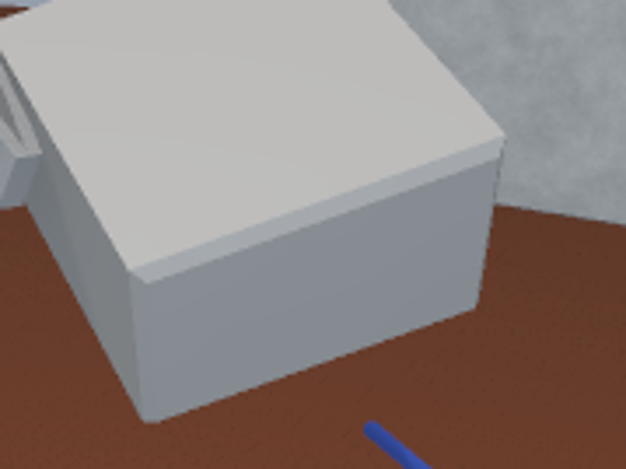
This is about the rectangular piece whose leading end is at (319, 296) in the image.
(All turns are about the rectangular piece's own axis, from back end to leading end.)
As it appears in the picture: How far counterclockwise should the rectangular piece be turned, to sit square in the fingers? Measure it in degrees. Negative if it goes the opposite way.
-18

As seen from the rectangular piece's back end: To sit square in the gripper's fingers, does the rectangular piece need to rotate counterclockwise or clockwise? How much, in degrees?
Counterclockwise, 18°

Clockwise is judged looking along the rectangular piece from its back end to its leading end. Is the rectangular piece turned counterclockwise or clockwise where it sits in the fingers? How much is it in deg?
Clockwise, 18°

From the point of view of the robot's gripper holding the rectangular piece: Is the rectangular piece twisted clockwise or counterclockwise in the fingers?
Clockwise
